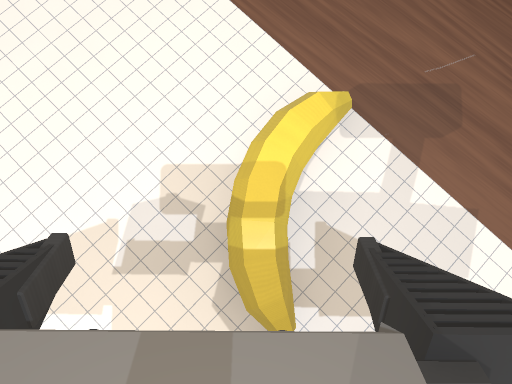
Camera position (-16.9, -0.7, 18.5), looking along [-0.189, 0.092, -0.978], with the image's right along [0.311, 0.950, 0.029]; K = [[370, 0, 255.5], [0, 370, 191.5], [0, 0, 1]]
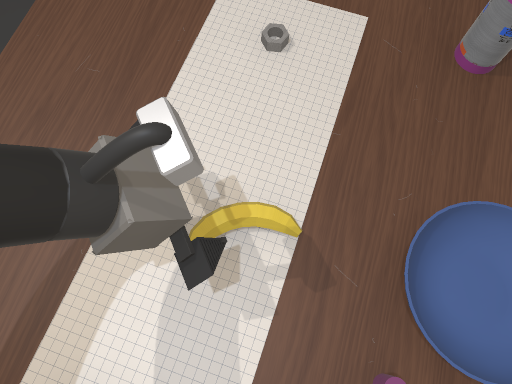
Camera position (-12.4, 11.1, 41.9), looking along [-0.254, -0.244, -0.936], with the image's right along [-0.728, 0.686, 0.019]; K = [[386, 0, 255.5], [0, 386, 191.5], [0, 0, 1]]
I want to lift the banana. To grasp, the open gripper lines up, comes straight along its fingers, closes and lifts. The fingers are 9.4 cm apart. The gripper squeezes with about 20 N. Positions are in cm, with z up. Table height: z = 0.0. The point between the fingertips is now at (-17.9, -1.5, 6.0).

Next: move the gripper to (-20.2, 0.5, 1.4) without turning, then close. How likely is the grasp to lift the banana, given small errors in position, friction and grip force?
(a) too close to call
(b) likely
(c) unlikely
a
